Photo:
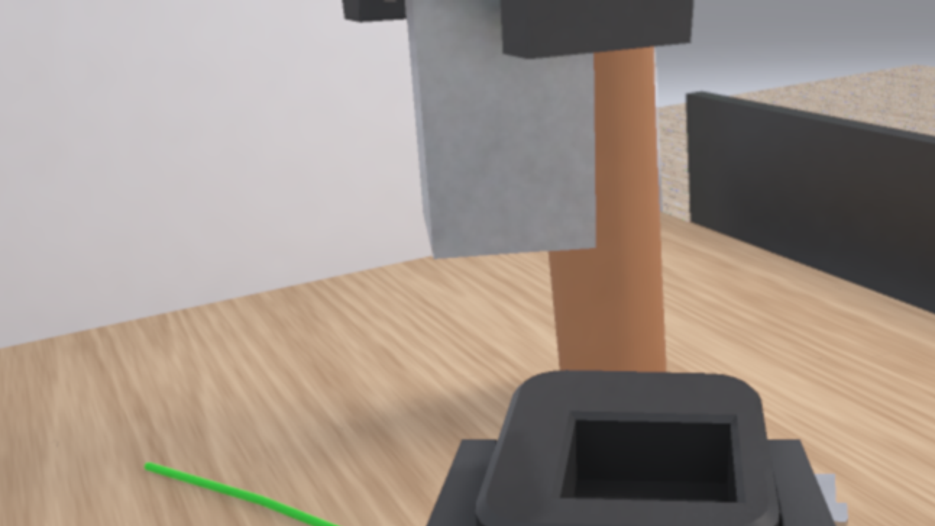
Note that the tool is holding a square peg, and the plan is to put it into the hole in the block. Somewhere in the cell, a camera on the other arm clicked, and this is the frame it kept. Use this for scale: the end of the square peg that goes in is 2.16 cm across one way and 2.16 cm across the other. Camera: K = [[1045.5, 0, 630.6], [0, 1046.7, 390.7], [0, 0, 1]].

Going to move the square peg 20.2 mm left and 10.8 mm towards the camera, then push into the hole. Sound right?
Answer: No. That move goes the wrong way. Twist the square peg 16° clockwise, as seen from its back end. Move the square peg 20.2 mm right and 10.8 mm towards the camera. Then guide it straight in.
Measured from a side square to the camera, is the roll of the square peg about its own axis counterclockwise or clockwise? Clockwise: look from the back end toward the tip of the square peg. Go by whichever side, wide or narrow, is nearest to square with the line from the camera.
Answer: Counterclockwise
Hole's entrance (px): [650, 453]
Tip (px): [505, 230]
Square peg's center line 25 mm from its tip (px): [496, 45]
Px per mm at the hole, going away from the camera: 3.4
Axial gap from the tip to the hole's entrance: 30.5 mm
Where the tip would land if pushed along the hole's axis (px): [514, 422]
